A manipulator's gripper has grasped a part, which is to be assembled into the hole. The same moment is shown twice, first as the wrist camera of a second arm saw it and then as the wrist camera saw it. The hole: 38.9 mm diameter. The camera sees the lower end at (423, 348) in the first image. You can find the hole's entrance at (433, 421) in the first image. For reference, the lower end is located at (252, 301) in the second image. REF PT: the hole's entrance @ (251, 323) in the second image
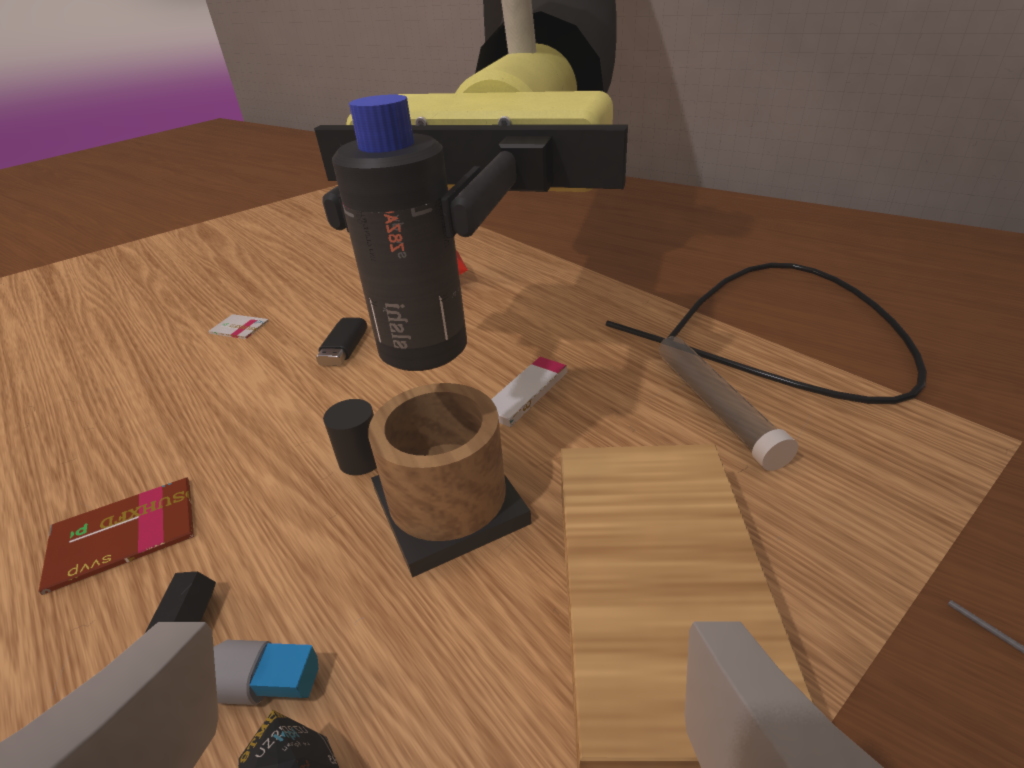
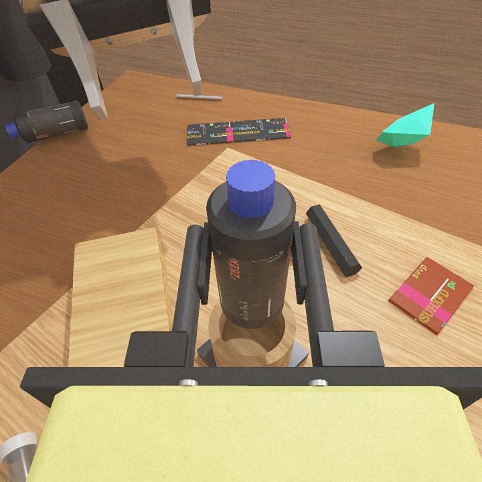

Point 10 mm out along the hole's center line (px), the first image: (429, 401)
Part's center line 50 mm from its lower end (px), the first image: (399, 215)
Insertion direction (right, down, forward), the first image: [0.06, 0.80, 0.59]
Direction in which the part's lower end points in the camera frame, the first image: [0.06, 0.81, 0.59]
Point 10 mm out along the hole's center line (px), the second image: (251, 315)
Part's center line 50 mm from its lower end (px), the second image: (251, 238)
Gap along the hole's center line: 32.1 mm
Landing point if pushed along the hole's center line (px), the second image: (252, 328)
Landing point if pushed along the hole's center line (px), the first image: (436, 416)

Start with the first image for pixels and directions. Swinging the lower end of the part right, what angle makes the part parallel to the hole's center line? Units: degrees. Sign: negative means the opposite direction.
0.1

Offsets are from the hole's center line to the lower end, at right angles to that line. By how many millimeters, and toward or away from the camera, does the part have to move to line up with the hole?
2.9 mm toward the camera.

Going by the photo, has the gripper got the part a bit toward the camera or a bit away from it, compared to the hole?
A bit away from the camera, 2.9 mm.

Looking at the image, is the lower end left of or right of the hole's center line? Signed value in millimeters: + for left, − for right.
-1.4

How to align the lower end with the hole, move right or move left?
Left
